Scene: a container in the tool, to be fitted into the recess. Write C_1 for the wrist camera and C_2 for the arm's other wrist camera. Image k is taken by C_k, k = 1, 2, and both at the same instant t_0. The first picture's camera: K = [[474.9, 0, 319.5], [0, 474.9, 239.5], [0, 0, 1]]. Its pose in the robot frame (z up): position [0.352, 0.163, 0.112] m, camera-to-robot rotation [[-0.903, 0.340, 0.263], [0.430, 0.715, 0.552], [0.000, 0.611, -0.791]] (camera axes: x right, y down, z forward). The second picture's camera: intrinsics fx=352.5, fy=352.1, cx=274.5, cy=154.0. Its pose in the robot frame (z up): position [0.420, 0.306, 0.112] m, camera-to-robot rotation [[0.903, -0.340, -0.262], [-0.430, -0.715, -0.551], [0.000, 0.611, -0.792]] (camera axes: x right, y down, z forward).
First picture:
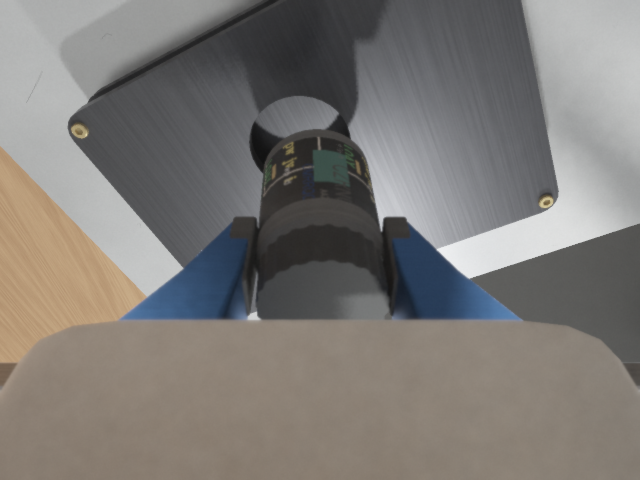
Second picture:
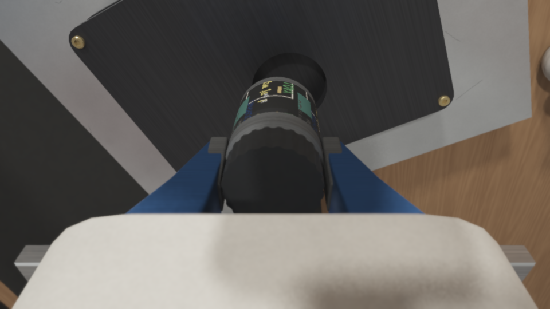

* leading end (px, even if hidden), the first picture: [316, 172]
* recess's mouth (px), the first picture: [300, 145]
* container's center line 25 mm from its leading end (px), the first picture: [318, 222]
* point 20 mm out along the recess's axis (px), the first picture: [298, 173]
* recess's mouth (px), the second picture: [289, 88]
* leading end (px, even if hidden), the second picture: [277, 111]
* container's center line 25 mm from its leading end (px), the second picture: [275, 139]
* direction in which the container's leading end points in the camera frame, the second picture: [0.04, -0.54, 0.84]
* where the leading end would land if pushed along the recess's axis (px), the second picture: [277, 90]
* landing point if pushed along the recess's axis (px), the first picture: [316, 143]
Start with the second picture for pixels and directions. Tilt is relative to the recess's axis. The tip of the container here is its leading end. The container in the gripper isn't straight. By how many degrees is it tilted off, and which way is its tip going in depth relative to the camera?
5°, tip away from the camera
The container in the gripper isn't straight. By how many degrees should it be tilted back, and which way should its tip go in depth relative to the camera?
5°, tip toward the camera
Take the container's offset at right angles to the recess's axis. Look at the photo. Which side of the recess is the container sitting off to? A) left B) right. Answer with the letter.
A
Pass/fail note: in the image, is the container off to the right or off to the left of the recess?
Off to the left
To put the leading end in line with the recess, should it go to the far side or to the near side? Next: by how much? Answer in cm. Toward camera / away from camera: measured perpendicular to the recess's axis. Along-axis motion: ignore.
0.05 cm to the near side
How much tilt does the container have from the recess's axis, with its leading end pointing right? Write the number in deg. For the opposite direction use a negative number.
2
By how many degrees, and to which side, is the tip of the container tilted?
2° to the right
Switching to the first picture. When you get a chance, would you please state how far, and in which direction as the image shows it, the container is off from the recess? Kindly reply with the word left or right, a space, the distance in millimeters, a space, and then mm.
right 5.8 mm
